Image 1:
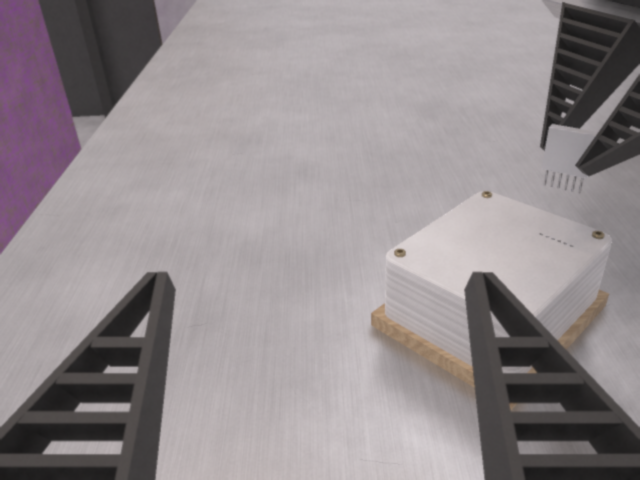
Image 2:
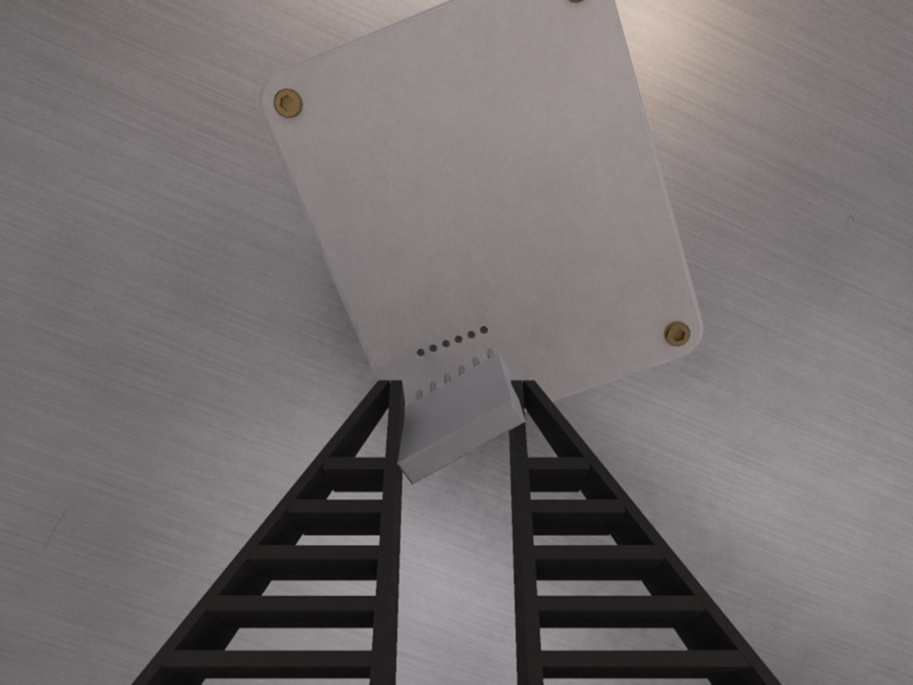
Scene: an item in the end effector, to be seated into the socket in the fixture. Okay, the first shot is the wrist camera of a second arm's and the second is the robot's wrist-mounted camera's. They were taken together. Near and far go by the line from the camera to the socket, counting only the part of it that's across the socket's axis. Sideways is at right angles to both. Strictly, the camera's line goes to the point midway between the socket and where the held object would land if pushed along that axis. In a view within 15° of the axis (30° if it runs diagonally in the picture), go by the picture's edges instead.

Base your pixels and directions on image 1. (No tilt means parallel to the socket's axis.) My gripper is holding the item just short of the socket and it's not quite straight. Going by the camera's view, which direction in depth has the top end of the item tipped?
Away from the camera

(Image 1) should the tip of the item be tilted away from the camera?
yes

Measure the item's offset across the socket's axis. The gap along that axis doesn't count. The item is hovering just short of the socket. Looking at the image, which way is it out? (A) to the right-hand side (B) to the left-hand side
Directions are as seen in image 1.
B

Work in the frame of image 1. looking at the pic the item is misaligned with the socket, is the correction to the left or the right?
to the right

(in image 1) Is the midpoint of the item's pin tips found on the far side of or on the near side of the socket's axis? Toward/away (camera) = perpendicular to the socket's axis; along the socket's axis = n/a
near side

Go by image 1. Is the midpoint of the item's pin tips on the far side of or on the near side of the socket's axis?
near side

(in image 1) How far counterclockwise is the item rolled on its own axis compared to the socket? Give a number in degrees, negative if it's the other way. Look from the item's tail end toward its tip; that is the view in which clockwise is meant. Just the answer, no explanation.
11

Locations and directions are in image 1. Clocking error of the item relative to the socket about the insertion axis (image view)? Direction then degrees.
CCW 11 deg

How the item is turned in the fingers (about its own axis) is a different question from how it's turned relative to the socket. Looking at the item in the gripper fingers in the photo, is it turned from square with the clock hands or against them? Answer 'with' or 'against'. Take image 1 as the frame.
against

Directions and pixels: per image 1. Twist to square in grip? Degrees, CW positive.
+31°

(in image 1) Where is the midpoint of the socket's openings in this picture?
(556, 239)

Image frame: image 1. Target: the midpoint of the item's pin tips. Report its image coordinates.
(561, 188)

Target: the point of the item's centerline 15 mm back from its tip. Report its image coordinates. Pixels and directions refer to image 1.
(569, 151)

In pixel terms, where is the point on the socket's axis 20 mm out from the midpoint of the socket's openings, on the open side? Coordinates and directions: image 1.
(565, 196)

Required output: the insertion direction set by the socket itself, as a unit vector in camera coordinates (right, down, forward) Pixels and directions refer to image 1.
[0.04, 0.83, 0.55]

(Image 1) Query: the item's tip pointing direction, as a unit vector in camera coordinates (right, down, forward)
[0.03, 0.85, 0.52]

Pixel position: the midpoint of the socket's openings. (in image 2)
(452, 341)

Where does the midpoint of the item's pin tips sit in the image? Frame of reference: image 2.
(454, 372)

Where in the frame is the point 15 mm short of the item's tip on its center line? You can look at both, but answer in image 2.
(458, 413)

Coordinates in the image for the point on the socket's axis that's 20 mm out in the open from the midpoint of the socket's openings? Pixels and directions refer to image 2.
(452, 379)

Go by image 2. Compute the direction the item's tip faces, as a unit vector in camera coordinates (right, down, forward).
[-0.04, -0.33, 0.94]

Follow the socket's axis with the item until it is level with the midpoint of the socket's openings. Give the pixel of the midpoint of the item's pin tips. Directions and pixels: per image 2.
(453, 328)

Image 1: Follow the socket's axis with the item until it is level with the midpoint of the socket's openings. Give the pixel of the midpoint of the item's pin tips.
(550, 241)
